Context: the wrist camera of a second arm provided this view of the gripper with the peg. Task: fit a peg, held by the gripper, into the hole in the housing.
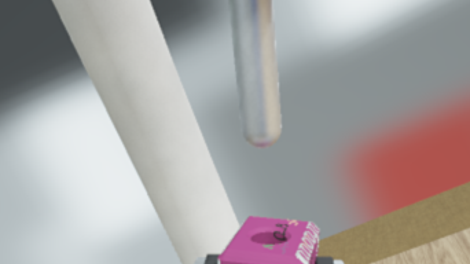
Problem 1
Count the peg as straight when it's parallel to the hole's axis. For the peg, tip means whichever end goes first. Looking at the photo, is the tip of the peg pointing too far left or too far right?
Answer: It's pointing too far right.
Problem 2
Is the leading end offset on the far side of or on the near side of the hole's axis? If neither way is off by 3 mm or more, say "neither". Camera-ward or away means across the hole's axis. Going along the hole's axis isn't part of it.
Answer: neither
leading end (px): [262, 147]
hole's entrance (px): [269, 235]
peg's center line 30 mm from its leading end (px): [252, 17]
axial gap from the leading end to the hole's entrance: 25 mm
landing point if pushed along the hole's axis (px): [261, 236]
